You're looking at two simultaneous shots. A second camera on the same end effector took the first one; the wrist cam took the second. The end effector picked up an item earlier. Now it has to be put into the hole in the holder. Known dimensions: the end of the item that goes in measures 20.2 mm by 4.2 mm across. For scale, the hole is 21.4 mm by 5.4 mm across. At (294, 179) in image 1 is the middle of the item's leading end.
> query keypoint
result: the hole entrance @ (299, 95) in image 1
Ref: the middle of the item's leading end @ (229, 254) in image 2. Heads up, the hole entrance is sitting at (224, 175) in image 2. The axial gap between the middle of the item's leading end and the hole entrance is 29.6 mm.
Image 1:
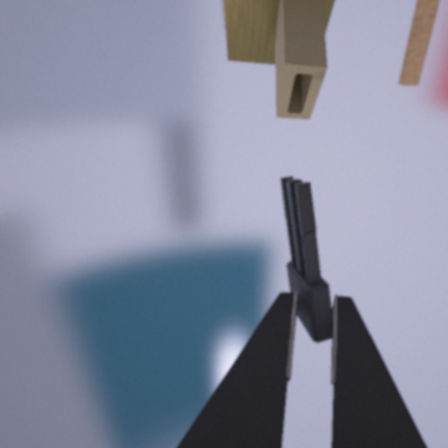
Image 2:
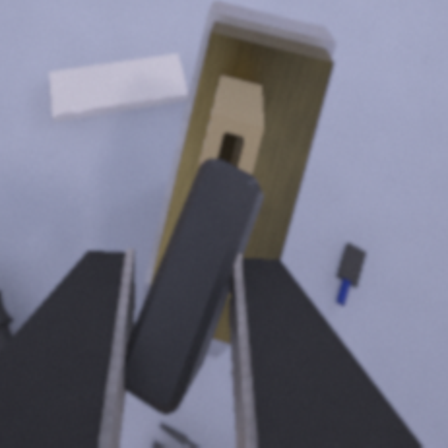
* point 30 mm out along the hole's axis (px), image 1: (302, 181)

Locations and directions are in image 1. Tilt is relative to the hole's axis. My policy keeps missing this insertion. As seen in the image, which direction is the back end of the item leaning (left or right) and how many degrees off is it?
Right, 5 degrees

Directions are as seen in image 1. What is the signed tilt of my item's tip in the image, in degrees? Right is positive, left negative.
-5°
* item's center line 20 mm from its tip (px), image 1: (302, 243)

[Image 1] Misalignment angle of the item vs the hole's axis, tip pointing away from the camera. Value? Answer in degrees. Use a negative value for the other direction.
-30
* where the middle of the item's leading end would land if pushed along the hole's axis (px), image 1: (291, 94)
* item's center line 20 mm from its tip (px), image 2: (217, 260)
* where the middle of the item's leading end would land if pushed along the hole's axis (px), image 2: (234, 179)
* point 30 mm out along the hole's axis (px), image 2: (215, 250)

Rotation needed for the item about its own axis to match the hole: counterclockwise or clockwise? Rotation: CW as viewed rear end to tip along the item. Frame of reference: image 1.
counterclockwise

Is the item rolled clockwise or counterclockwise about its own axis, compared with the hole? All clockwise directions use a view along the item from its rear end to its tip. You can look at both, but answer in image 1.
clockwise

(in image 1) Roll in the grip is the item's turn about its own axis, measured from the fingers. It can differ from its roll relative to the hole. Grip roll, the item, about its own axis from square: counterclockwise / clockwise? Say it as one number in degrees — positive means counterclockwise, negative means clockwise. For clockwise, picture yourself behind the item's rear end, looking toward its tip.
-22
